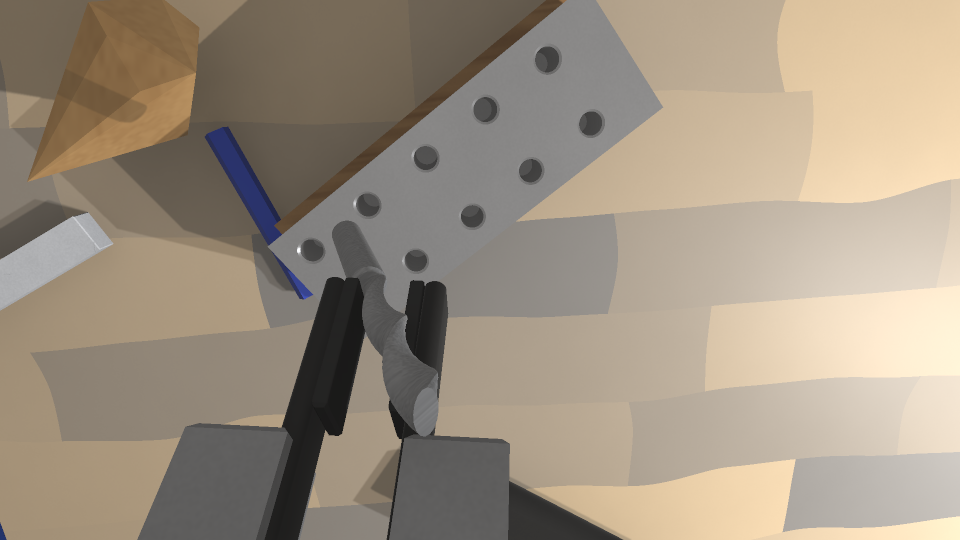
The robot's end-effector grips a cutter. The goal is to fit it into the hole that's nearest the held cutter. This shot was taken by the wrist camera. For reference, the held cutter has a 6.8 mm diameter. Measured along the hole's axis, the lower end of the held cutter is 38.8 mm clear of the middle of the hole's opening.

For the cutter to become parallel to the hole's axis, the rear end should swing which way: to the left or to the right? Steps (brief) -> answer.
Leading end at (346, 233)
50 mm back along its center line: (387, 327)
If it were straight, that would be at (290, 310)
The difference has a component of 92.6 px to the right
At about 6.78 px/mm, that's 92.6 / 6.78 = 13.7 mm
Its rear end leans asin(13.7 / 50) = 16° that way, so its leading end points to the left
Final answer: left
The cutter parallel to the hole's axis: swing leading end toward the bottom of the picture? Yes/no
yes
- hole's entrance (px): (367, 205)
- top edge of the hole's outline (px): (366, 193)
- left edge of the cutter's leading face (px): (334, 235)
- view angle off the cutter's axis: 18°
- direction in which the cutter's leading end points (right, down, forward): [-0.35, -0.35, 0.87]
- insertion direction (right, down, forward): [-0.08, -0.29, 0.95]
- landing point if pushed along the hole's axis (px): (367, 205)
